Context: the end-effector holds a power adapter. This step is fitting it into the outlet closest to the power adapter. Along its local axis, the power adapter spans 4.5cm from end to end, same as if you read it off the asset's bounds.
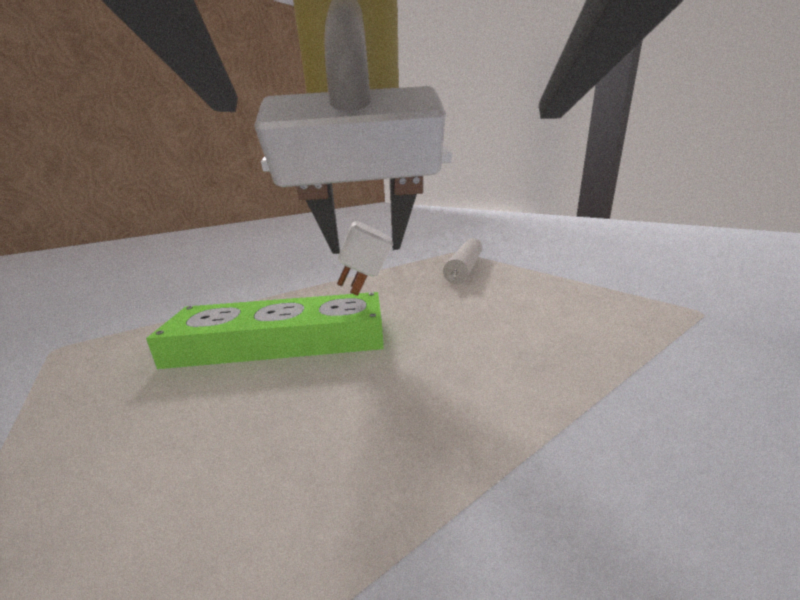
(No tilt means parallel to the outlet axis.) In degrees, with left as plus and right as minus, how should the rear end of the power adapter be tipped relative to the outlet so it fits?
+28°
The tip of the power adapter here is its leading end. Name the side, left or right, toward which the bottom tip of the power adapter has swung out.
left
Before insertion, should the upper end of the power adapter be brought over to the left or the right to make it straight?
left
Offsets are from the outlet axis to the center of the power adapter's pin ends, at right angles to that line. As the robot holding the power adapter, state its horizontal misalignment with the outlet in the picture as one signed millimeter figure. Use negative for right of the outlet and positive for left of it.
-4.4 mm
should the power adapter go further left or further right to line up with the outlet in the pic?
further left
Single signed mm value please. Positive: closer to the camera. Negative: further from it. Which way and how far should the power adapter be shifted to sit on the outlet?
4.7
